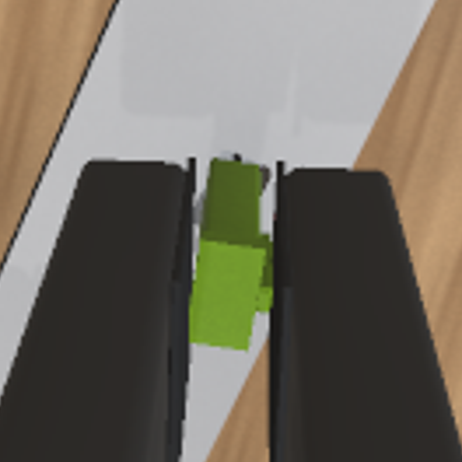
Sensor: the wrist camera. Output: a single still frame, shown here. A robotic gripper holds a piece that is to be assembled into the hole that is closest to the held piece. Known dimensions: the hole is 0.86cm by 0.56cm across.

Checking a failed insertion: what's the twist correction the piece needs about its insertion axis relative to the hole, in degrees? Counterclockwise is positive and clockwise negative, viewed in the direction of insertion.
-15°

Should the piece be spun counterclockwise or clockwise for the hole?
Clockwise

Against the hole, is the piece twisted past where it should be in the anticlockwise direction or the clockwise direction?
anticlockwise

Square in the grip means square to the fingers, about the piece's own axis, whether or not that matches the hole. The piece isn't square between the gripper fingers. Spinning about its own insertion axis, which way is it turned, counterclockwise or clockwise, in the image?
clockwise

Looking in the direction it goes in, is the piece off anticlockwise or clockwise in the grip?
clockwise

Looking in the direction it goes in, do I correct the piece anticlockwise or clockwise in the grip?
anticlockwise
